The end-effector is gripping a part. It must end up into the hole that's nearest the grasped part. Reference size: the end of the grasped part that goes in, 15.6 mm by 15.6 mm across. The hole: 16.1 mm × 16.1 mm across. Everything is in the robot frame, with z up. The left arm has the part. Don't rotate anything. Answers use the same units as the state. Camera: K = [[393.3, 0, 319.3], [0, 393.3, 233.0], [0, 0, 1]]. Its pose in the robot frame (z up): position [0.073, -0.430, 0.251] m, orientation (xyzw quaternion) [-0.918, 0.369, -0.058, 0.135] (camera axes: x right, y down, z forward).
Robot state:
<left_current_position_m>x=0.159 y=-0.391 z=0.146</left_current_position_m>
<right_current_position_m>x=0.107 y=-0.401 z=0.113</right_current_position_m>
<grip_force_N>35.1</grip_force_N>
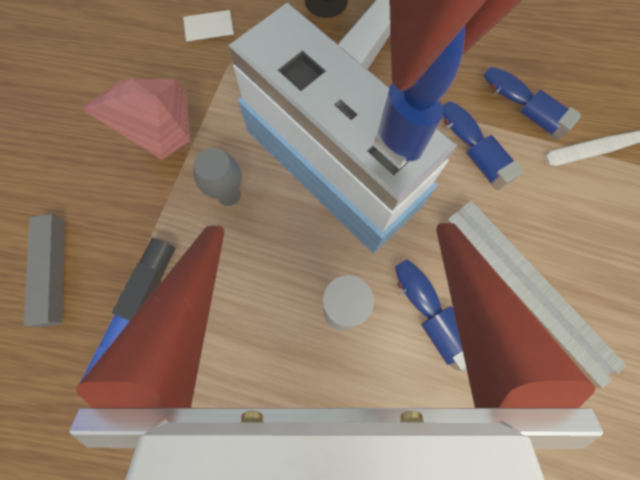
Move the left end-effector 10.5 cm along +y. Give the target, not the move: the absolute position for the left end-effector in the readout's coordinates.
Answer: x=0.159 y=-0.286 z=0.146

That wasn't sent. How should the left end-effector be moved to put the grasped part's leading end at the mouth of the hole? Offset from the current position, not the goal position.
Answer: x=0.004 y=0.003 z=-0.012
